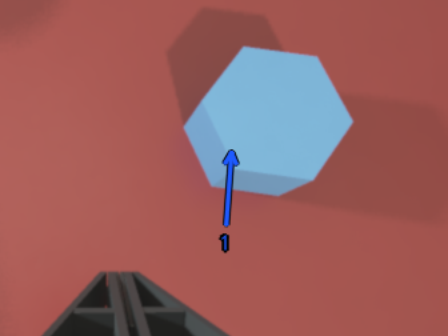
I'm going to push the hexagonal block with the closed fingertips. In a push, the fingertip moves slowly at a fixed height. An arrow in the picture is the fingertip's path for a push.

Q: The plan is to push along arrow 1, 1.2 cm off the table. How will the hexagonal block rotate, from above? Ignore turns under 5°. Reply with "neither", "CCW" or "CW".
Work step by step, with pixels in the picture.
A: The push goes from (226, 224) to (231, 152).
In the picture, it goes mostly up.
The center of mass is at (261, 124). Projected to the push's height, it's at (256, 129).
The push's line passes left of the center of mass.
Pushing up, left of the center of mass, turns it clockwise.
Answer: CW
